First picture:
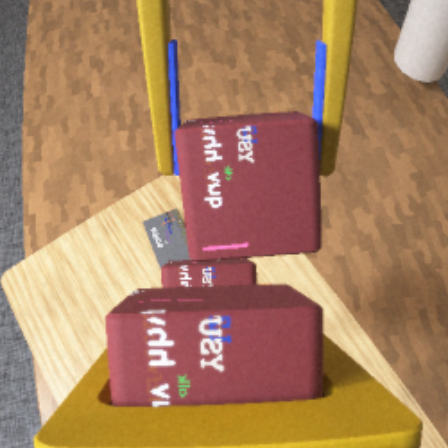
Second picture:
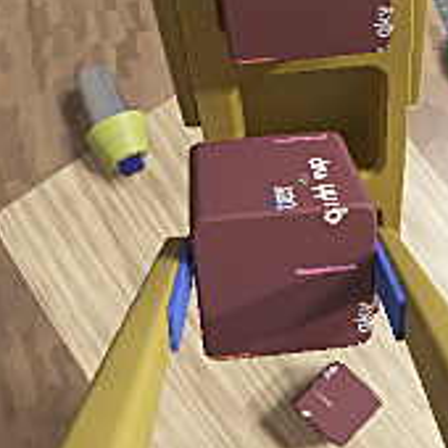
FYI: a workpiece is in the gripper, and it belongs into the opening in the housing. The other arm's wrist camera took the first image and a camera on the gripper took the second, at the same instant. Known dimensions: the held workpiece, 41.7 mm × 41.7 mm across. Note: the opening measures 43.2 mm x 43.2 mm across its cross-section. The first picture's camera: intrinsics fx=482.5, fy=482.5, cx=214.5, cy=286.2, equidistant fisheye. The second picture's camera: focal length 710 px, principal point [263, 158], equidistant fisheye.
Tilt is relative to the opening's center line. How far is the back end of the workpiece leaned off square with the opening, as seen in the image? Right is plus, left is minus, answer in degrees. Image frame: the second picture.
5°
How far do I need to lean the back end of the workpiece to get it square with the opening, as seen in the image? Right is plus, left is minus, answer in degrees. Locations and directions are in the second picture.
-5°
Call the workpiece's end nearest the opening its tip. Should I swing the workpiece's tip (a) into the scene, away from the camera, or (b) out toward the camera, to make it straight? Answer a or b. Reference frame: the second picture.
b
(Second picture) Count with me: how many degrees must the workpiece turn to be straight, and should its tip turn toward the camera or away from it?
17 degrees, toward the camera.
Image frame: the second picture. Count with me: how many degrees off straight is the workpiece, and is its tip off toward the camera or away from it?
17 degrees, away from the camera.
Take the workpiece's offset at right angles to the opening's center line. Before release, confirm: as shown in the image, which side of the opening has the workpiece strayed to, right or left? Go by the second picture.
Left
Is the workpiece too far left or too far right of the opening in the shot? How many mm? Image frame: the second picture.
Left, 15.3 mm
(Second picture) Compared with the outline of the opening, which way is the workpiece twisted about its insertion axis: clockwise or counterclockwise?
It's twisted clockwise.
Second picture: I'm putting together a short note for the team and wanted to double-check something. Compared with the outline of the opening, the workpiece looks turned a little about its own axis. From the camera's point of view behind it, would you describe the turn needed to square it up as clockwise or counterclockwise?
Counterclockwise
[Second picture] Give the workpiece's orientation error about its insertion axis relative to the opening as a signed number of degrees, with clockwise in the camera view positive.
4°
